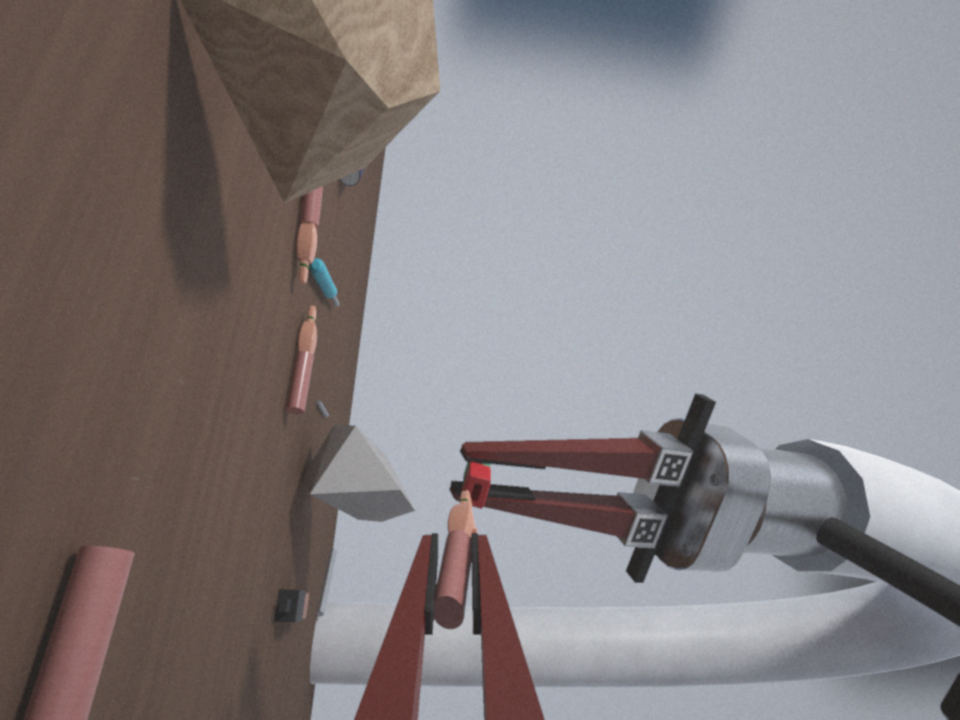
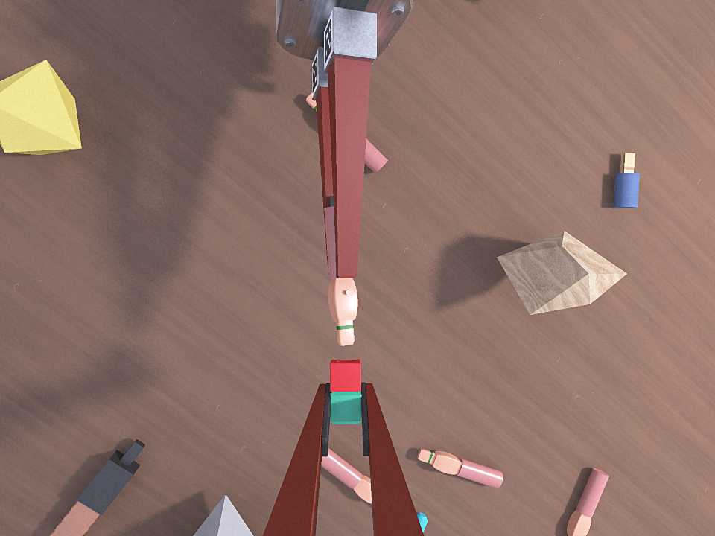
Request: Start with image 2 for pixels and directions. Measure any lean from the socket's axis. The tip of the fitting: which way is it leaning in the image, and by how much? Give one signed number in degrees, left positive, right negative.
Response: -3°
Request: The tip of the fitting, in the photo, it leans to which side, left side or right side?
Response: right
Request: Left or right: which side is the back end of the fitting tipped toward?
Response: Left
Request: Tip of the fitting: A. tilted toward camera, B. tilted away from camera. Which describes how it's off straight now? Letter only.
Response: A
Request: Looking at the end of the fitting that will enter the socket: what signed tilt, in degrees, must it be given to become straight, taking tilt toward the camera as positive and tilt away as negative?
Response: -3°
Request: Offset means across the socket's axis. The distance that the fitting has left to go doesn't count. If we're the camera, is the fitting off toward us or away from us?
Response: away from us
